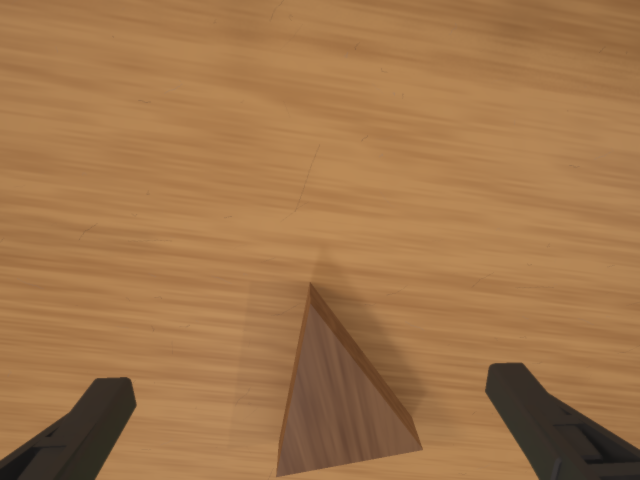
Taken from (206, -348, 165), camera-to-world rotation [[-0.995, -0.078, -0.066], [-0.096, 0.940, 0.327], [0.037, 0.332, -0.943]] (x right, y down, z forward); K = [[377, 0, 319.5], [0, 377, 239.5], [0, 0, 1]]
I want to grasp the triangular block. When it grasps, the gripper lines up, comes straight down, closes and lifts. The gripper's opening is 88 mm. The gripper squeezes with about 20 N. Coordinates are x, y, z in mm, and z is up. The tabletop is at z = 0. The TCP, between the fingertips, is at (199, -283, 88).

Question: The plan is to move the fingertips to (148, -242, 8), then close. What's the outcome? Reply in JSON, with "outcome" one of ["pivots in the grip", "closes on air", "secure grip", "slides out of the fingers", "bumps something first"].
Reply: {"outcome": "bumps something first"}

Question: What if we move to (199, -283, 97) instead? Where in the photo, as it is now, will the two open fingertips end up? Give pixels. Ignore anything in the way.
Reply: (116, 422) and (504, 406)

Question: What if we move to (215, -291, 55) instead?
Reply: (125, 296) and (399, 287)

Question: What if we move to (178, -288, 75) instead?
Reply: (230, 345) and (539, 334)

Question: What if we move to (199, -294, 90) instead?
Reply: (127, 361) and (502, 348)

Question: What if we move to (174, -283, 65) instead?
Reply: (248, 342) and (527, 332)

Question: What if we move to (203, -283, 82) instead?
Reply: (126, 375) and (459, 362)
